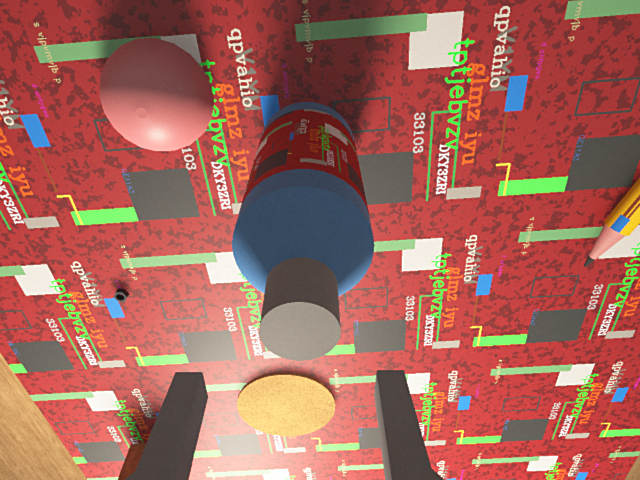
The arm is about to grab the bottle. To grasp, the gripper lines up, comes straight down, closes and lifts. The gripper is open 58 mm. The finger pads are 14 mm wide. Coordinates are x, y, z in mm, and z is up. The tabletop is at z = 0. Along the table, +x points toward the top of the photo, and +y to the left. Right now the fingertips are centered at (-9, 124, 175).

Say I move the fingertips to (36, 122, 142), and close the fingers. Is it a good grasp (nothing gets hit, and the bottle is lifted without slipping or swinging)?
No

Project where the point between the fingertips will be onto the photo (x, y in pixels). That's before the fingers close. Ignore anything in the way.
(298, 221)

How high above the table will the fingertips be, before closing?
142 mm

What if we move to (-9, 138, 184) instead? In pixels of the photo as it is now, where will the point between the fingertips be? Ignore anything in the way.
(246, 407)

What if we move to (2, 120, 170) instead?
(302, 349)
